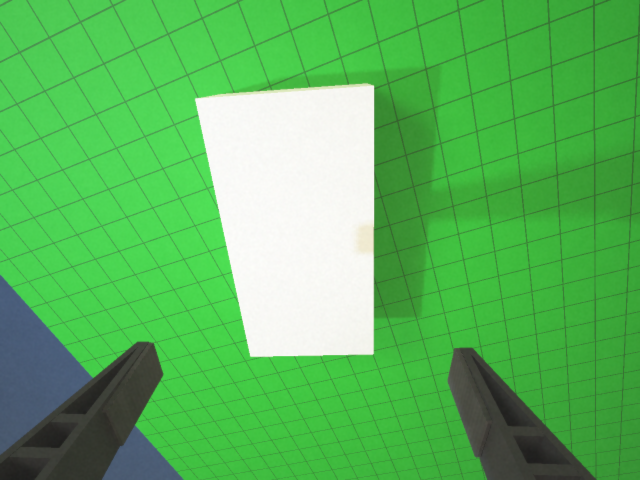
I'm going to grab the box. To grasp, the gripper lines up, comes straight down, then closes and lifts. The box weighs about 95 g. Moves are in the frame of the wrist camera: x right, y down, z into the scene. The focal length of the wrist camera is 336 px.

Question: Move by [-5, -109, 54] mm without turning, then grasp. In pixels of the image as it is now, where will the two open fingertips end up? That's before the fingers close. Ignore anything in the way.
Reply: [201, 92] and [394, 89]

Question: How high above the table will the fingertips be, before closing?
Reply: 11 mm

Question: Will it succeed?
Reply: Yes.
